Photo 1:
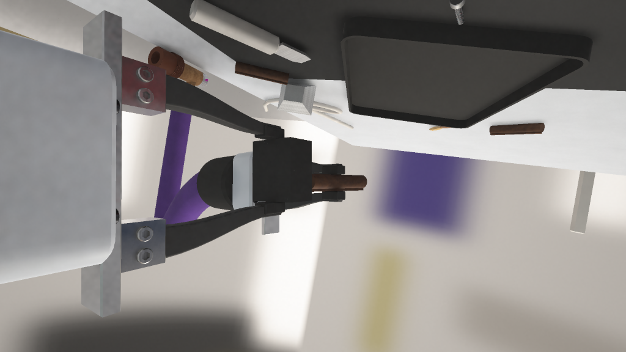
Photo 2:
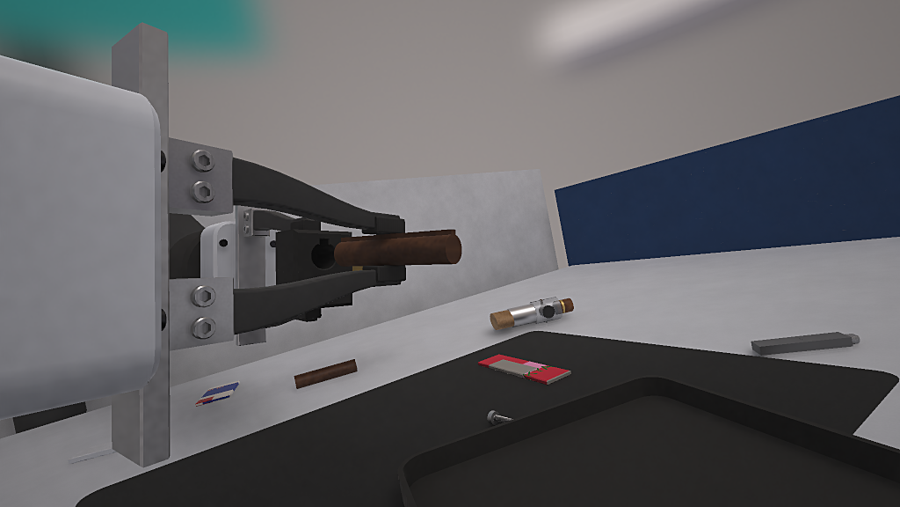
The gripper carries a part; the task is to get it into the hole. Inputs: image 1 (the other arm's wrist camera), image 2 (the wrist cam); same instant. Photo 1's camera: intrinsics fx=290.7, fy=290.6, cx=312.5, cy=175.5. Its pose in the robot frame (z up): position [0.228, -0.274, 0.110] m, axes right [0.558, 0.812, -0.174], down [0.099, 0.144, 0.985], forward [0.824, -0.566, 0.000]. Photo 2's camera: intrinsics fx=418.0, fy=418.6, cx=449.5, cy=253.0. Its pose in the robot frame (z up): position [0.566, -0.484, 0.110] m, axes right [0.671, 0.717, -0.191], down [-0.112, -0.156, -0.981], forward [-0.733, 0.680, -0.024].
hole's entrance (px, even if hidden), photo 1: (293, 180)
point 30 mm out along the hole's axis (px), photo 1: (318, 180)
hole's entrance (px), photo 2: (324, 256)

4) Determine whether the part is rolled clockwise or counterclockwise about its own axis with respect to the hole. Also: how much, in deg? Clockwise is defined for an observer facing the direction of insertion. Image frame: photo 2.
0°
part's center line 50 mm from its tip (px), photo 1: (355, 181)
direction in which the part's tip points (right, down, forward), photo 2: [-0.83, 0.03, 0.56]
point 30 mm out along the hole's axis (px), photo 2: (357, 254)
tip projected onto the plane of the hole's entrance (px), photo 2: (324, 255)
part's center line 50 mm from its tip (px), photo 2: (434, 250)
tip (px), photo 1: (309, 181)
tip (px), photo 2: (343, 254)

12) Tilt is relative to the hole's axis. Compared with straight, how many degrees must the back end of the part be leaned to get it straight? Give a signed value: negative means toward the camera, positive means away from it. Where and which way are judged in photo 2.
-13°
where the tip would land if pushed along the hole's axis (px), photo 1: (293, 181)
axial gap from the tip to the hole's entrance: 18 mm
